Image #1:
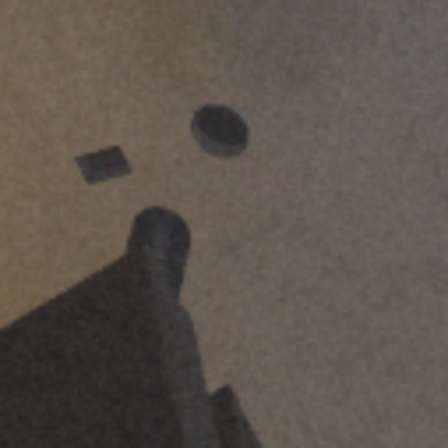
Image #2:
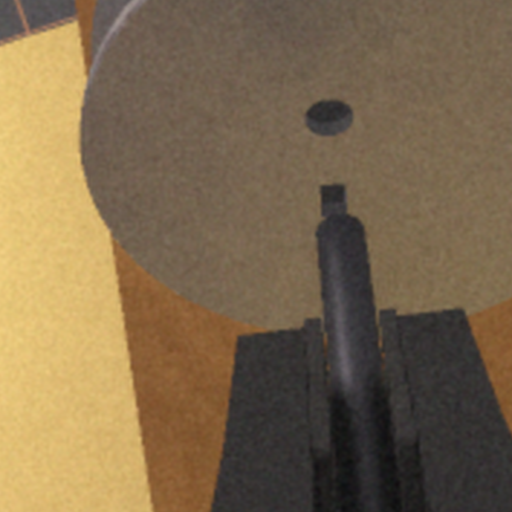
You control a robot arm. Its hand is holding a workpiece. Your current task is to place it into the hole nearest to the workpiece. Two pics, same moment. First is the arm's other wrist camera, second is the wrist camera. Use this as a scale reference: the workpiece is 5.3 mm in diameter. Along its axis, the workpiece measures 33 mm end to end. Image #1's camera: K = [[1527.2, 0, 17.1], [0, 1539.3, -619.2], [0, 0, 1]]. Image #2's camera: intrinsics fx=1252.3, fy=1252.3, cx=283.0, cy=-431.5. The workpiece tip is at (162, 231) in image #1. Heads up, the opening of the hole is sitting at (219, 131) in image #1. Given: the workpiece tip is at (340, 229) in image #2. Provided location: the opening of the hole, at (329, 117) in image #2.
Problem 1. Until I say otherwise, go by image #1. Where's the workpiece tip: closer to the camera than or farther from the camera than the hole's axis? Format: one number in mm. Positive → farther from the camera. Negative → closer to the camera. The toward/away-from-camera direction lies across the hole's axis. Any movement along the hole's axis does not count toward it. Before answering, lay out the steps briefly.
Image #1: tip at (162, 231), hole at (219, 131)
Image #2: tip at (340, 229), hole at (329, 117)
Let g be the gap along the axis, d the offset away from image #1's camera, and s the offset to the right in image #1
s ≈ -2.2 mm
In image #1 it looks 9.2 mm out along the axis: 0.62 g + 0.79 d + 0.01 s = 9.2
In image #2 it looks -0.1 mm across the axis (right is positive): 0.7 d + 0.71 s = -0.1
Solving: g = 12.2 mm, d = 2.1 mm
Final answer: 2.1
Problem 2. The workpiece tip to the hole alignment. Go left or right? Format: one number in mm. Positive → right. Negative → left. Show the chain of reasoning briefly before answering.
Tip at (162, 231), hole at (219, 131)
Gap along the axis ≈ 12.3 mm
Pushed straight in, it lands at (192, 139)
Its miss has a component of 23.9 px left
Scale that way ≈ 11.05 px/mm
Offset = 23.9 / 11.05 = 2.2 mm
Final answer: 2.2
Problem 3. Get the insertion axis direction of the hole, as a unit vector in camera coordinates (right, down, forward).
[0.32, -0.19, 0.93]
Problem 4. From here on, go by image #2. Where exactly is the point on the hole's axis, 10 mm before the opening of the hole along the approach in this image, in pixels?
(336, 191)
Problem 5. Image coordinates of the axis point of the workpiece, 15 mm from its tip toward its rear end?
(354, 358)
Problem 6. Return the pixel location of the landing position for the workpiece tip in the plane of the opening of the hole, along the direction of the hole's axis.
(330, 137)
